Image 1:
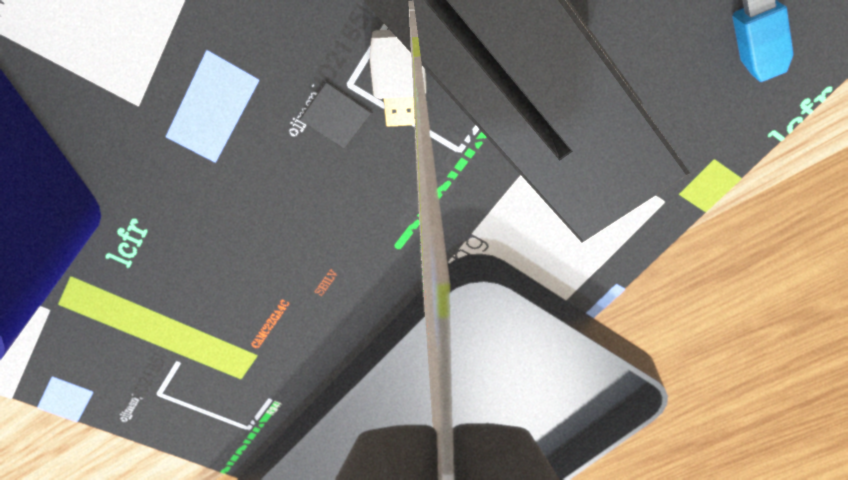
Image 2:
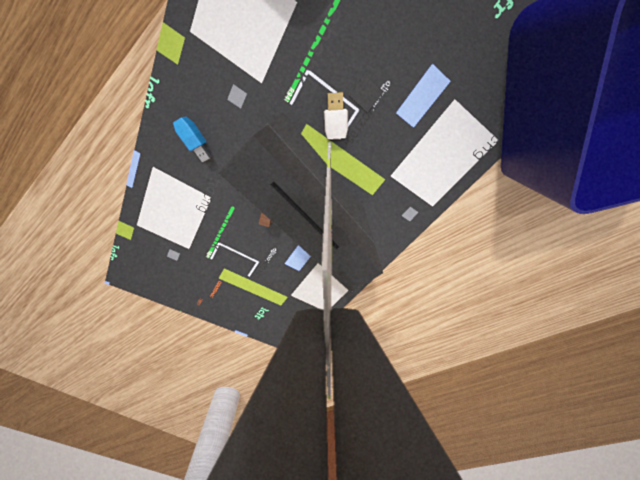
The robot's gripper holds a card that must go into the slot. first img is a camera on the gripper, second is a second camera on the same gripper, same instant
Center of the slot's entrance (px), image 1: (483, 56)
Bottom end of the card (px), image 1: (417, 141)
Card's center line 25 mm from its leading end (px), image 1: (422, 201)
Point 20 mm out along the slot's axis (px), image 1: (493, 97)
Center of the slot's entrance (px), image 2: (307, 218)
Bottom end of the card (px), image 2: (330, 195)
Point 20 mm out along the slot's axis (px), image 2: (305, 237)
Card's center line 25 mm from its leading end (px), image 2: (329, 220)
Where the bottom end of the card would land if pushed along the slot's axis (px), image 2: (330, 192)
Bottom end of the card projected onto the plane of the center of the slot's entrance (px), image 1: (417, 132)
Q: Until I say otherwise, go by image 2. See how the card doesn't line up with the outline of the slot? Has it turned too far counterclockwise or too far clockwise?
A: clockwise
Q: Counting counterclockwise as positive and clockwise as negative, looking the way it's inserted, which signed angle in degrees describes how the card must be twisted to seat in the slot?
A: 39°
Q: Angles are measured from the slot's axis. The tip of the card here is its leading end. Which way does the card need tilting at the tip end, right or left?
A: Left
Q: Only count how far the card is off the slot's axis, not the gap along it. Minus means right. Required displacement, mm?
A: 12 mm
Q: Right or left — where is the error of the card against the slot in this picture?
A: Right
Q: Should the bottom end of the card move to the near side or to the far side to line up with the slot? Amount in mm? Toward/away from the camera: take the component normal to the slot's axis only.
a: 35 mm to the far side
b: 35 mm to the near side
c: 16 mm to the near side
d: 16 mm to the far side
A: d
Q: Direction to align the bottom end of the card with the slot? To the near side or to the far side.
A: Far side
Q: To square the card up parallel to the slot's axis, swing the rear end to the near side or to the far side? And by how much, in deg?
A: 3° to the near side
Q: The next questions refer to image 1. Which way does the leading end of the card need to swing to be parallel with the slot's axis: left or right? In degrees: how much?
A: 2° right
